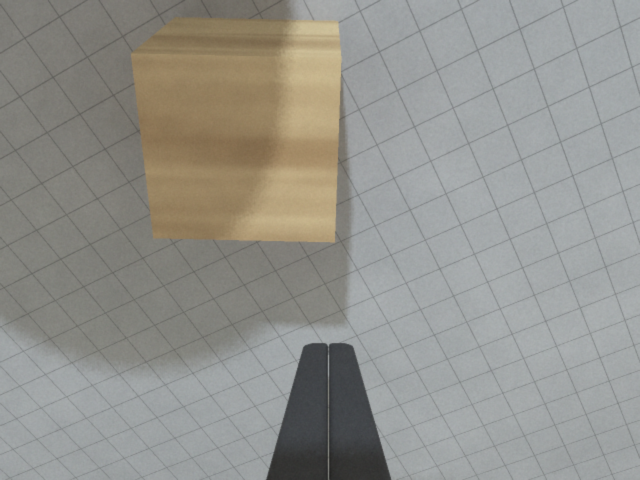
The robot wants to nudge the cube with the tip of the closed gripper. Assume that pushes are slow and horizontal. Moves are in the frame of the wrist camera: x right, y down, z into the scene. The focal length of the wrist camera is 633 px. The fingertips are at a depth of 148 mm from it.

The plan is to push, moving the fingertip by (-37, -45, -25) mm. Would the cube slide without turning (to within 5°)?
No

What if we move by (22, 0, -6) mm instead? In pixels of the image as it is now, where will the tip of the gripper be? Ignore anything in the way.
(428, 354)

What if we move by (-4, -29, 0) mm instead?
(311, 227)
